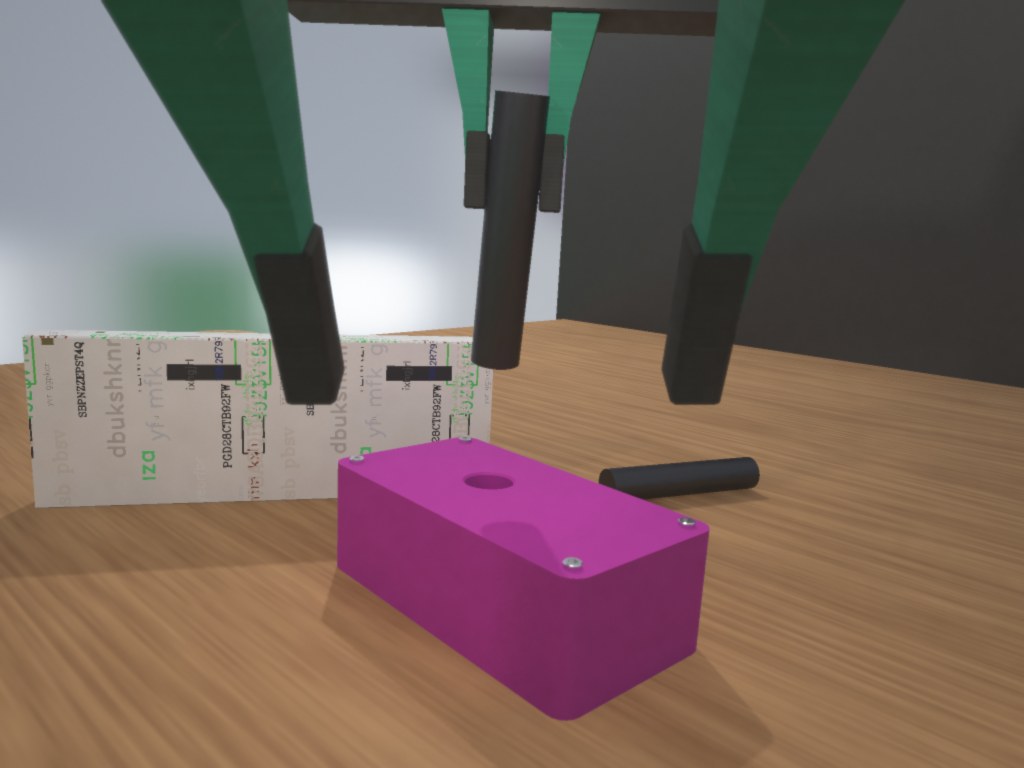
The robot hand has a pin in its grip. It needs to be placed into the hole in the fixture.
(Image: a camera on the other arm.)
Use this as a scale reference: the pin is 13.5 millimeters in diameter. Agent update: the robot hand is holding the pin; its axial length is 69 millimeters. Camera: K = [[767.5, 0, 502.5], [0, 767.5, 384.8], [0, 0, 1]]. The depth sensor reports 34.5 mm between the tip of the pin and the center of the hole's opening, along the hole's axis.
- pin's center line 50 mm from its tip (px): (514, 175)
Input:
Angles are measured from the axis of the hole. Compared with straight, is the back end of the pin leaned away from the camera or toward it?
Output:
Toward the camera
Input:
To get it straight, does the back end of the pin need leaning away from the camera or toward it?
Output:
Away from the camera
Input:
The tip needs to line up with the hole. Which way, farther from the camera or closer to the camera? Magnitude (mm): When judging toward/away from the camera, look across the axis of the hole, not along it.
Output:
farther, 0.1 mm
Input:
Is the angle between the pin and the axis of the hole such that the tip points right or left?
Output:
left
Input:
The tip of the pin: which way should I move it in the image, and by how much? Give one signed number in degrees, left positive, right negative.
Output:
-3°
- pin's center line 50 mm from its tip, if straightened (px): (504, 173)
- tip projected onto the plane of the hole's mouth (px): (489, 480)
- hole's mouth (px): (489, 480)
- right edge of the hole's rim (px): (513, 481)
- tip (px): (495, 361)
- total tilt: 10 deg
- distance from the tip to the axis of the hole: 0.1 mm
